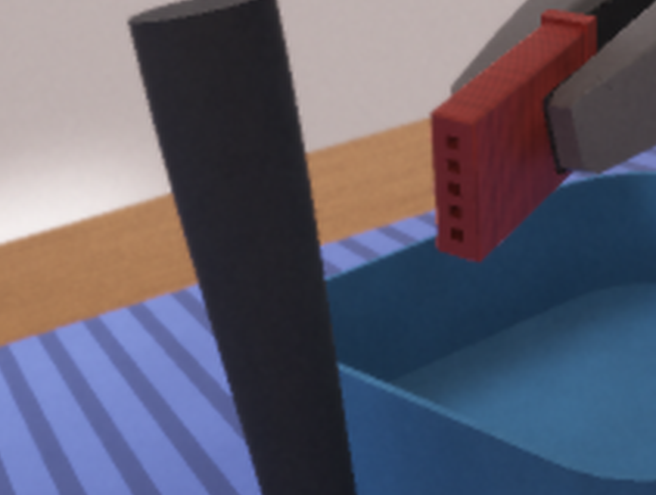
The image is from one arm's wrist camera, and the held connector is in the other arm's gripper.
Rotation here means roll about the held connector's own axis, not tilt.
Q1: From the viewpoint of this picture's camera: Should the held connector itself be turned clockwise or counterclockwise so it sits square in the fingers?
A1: counterclockwise
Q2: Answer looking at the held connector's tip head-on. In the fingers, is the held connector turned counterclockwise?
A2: no
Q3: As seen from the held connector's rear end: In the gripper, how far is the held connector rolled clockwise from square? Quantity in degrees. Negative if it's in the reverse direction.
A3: -11
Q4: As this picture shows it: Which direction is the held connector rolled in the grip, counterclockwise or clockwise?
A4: clockwise
